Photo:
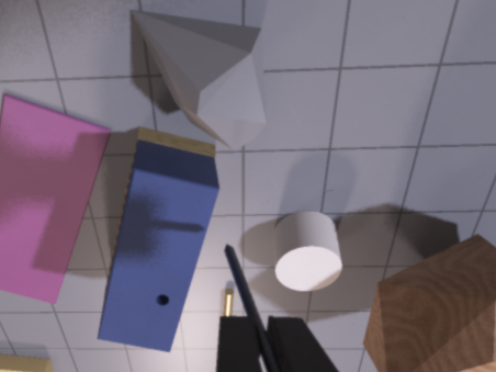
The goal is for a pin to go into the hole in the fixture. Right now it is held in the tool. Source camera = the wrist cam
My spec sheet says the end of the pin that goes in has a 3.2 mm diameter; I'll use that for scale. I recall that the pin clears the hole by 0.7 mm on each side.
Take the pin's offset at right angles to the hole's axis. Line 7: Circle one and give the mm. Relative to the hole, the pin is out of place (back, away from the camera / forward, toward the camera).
Forward, toward the camera, 27 mm
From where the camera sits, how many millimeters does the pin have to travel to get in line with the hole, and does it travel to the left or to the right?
22 mm, to the left
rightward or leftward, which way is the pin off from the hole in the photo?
rightward
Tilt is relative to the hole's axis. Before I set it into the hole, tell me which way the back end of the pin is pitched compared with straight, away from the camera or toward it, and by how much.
Toward the camera by 4°
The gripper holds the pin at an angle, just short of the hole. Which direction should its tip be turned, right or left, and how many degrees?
Right, 4 degrees
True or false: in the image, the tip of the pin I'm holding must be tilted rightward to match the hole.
True
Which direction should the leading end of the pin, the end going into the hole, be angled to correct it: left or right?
right
